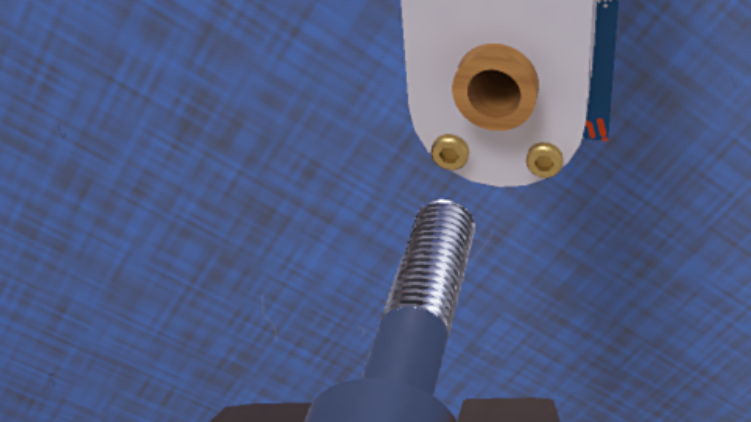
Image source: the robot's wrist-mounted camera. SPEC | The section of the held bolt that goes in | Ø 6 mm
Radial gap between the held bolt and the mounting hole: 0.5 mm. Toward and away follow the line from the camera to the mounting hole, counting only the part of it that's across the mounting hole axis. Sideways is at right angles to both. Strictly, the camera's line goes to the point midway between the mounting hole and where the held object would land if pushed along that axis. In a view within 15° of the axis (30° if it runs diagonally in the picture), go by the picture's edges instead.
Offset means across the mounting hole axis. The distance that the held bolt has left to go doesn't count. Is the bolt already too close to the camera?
Yes
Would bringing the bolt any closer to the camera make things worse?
Yes
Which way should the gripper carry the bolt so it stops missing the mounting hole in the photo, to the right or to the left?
It should carry it to the right.
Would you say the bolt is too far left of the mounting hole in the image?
Yes
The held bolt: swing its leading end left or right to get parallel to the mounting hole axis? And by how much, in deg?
1 deg right
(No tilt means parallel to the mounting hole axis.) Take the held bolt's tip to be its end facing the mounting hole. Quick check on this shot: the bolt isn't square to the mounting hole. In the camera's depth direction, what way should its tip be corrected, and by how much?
Away from the camera, 2°
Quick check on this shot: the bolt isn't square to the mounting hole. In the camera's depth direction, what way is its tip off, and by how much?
Toward the camera, 2°
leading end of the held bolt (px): (446, 222)
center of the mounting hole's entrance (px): (494, 94)
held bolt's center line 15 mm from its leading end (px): (416, 324)
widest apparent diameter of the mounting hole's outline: 55 px
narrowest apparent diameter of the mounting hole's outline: 47 px
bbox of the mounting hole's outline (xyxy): [467, 69, 520, 118]
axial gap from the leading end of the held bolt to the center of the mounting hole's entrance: 34.6 mm
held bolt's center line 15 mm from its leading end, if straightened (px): (415, 319)
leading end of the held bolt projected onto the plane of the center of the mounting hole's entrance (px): (493, 73)
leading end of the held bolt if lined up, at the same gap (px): (447, 246)
